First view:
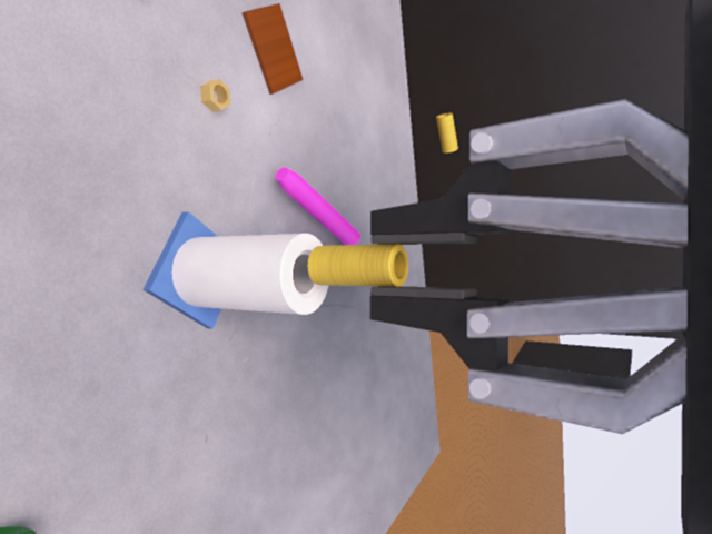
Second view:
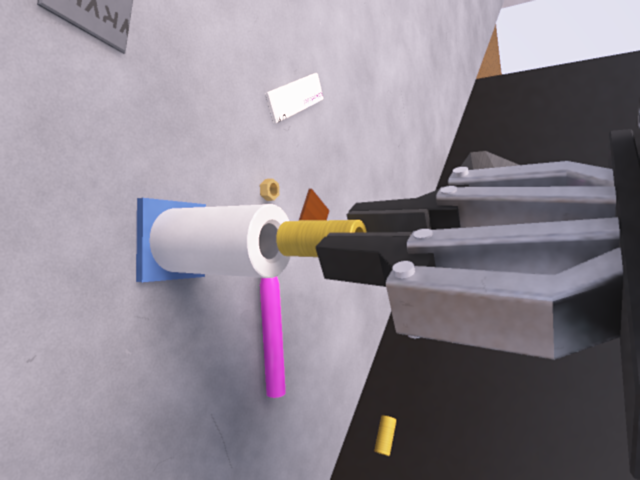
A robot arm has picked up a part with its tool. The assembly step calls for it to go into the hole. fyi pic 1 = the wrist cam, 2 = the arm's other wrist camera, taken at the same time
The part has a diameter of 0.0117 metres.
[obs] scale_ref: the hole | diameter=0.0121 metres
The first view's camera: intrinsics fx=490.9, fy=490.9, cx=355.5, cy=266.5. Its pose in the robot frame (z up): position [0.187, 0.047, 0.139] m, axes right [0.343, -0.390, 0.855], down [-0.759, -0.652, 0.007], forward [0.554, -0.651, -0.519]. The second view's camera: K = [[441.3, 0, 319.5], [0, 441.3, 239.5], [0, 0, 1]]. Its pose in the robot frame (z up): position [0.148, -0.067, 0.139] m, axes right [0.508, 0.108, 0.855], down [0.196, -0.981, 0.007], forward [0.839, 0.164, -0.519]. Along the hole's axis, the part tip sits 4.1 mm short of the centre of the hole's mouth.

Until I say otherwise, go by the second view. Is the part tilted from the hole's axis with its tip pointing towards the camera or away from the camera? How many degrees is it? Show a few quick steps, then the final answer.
If it were straight, the part would be seen about 54° from end-on
It's seen about 55° from end-on
Its back end leans 55 - 54 = 1° away from the camera, so its tip points towards the camera
So: towards, 1°
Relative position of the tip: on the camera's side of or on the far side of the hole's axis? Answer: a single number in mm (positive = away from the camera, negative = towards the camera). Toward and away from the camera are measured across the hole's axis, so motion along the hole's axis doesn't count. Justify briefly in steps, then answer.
The second view: tip at (287, 238), hole at (272, 241)
The first view: tip at (319, 265), hole at (307, 273)
Let g be the gap along the axis, d the offset away from the second view's camera, and s the offset downward in the second view
s ≈ -0.9 mm
In the second view it looks 4.7 mm out along the axis: 0.79 g + 0.61 d = 4.7
In the first view it looks -2.6 mm across the axis (down is positive): -0.88 d + 0.47 s = -2.6
Solving: g = 4.0 mm, d = 2.5 mm
So: 2.5
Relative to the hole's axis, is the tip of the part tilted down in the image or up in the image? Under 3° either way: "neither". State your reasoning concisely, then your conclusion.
Tip at (287, 238)
10 mm back along its center line: (312, 238)
If it were straight, that would be at (312, 238)
The difference has a component of 0.1 px down in the image
At about 3.13 px/mm, that's 0.1 / 3.13 = 0.0 mm
Its back end leans asin(0.0 / 10) = 0° that way
So: neither
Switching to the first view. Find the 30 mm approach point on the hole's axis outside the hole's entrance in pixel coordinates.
(397, 275)
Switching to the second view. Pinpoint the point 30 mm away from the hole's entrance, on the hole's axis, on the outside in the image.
(353, 242)
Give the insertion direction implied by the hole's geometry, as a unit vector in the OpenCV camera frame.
[-0.85, -0.01, 0.52]
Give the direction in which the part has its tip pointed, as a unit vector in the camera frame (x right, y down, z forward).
[-0.86, -0.01, 0.51]
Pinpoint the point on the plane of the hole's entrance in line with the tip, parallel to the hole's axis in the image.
(277, 238)
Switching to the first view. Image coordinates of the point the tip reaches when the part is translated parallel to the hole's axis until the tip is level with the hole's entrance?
(308, 265)
